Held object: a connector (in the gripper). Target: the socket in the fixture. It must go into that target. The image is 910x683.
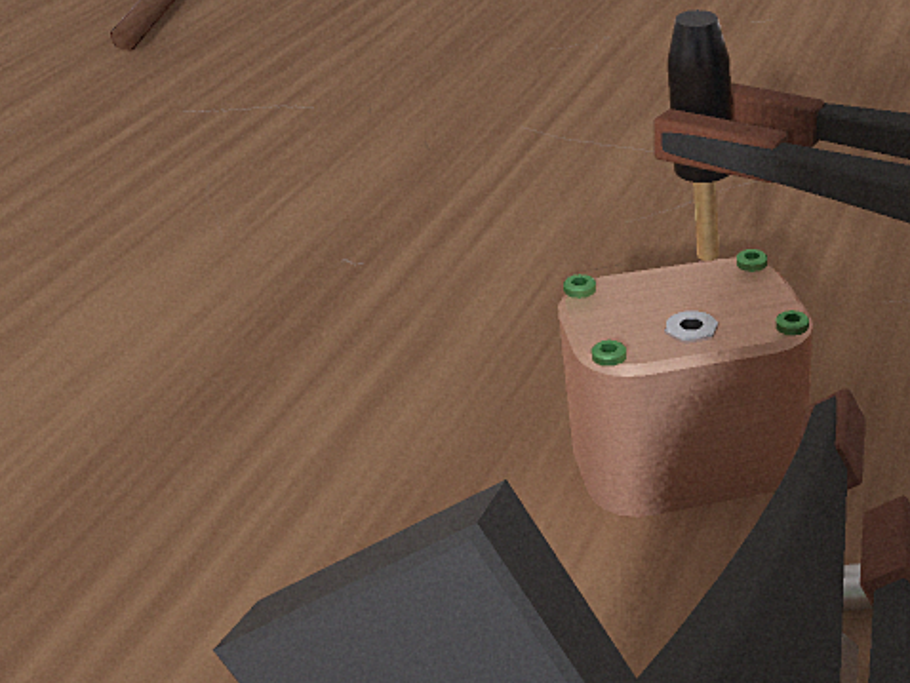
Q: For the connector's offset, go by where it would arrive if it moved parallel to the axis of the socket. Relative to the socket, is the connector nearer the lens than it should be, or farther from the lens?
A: Farther
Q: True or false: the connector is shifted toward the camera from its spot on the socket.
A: False
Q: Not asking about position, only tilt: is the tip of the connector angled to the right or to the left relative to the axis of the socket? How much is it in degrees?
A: Right, 1°
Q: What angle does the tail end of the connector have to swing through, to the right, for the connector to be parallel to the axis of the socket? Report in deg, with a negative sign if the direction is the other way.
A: 1
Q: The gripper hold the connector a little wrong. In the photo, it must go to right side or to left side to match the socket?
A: Left side
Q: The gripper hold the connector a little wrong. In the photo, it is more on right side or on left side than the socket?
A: Right side
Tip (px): (708, 257)
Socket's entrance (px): (691, 324)
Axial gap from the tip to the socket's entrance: 13 mm
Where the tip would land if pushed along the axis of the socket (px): (709, 319)
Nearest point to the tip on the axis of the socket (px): (689, 262)
